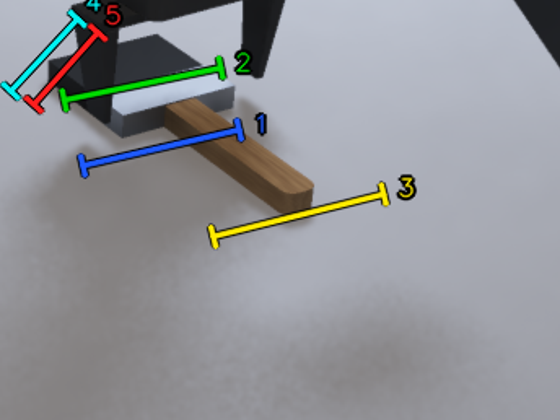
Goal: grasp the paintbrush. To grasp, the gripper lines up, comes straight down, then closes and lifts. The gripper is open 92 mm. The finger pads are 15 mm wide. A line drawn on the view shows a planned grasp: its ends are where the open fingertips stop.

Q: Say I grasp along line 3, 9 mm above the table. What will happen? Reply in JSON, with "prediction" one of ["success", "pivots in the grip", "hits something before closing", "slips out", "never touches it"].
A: {"prediction": "never touches it"}
